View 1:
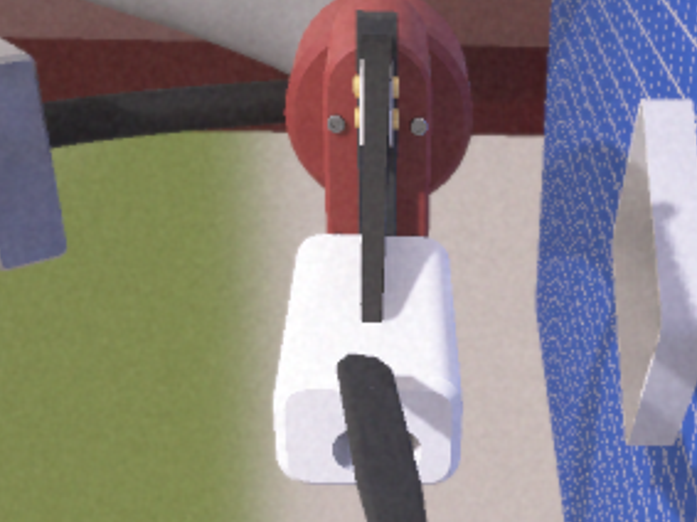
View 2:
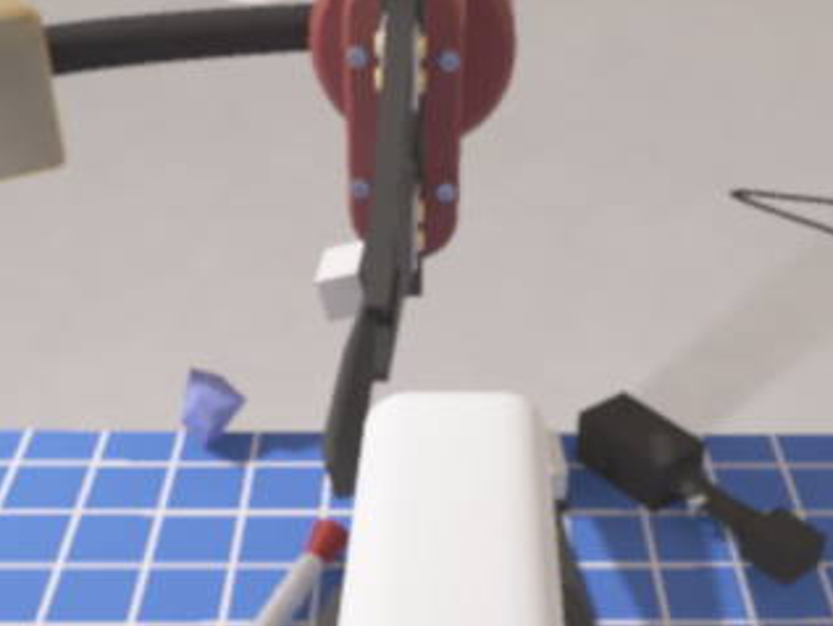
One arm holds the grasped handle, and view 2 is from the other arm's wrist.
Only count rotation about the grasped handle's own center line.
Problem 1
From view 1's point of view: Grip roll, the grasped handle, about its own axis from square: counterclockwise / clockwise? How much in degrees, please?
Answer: 15.1° clockwise
